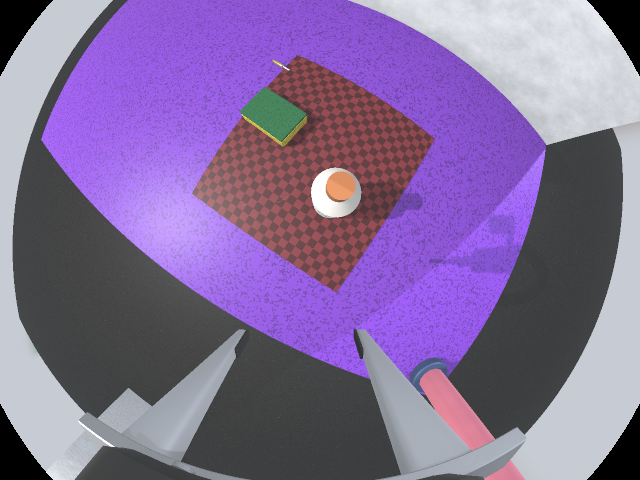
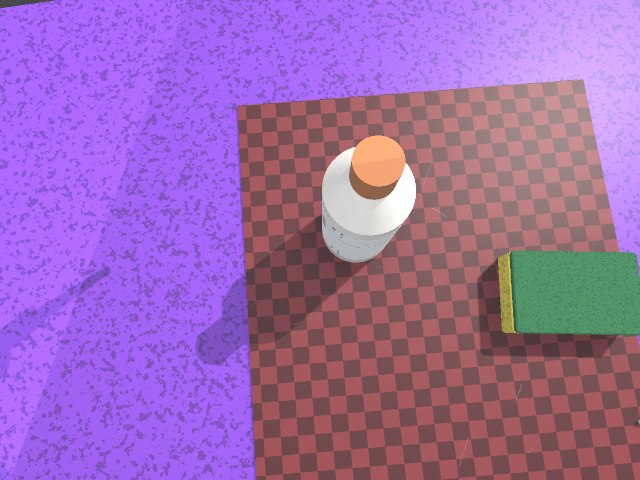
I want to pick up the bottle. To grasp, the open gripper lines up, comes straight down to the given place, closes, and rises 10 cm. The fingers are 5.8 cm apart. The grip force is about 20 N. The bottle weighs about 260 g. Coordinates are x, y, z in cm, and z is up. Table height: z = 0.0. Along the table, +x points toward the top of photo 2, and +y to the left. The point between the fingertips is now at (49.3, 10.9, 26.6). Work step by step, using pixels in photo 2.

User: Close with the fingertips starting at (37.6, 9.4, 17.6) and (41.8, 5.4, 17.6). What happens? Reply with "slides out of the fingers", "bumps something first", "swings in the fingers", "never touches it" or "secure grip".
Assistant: Open fingertips: (344, 196) and (422, 115)
Their height above the table: 17.6 cm
Way in: clear.
Between the pads: nothing. They close 1.1 cm short of it.
Answer: never touches it
